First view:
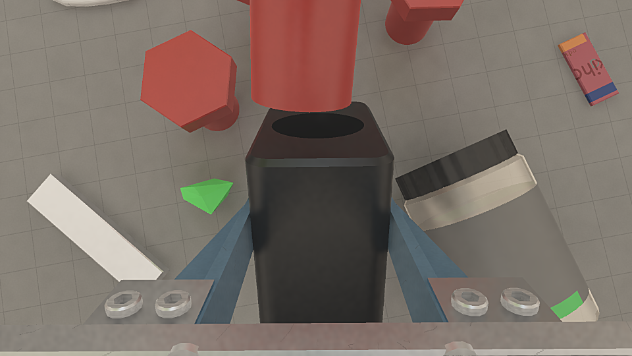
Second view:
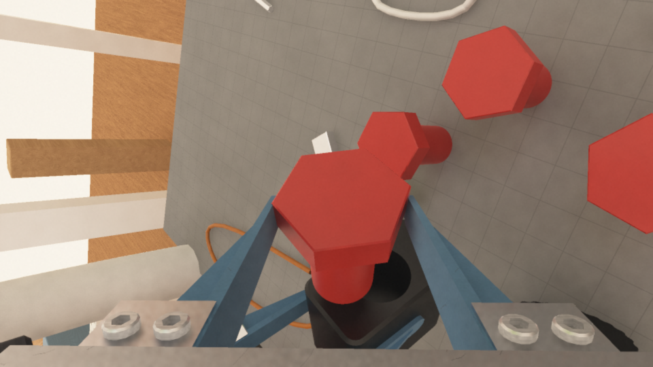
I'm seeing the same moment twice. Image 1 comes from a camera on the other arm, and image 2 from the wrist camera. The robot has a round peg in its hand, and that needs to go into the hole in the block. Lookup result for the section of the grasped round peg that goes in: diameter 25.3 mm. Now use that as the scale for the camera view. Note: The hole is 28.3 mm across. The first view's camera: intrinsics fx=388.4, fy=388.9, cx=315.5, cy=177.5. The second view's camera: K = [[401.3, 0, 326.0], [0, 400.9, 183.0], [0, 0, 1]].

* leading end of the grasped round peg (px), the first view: (301, 98)
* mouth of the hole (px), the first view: (317, 124)
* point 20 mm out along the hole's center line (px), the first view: (317, 56)
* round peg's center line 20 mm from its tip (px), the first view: (305, 13)
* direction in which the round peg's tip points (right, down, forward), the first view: [-0.06, 0.90, 0.42]
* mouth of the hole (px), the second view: (378, 273)
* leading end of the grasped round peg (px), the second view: (342, 274)
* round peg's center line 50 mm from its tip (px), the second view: (342, 200)
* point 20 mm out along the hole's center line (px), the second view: (380, 247)
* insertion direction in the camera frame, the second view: [0.05, 0.70, 0.71]
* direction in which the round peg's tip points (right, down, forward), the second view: [0.03, 0.65, 0.76]
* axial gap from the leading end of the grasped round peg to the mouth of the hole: 11.7 mm
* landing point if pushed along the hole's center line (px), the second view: (343, 289)
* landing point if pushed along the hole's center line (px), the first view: (302, 142)

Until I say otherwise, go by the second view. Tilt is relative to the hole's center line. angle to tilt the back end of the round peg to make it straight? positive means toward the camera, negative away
-4°

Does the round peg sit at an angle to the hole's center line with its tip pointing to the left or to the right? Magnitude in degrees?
left, 1°

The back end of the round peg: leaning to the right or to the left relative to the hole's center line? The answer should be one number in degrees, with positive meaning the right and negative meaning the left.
+1

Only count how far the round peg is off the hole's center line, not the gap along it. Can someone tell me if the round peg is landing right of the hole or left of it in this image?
It's landing left of it.

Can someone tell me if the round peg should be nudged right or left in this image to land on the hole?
It should be nudged right.

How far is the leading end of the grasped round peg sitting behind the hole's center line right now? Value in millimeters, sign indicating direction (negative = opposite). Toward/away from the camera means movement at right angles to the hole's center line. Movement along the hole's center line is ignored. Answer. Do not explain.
-8.6

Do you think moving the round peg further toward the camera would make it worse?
Yes

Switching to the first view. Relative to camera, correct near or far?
Far

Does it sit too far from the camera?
No.
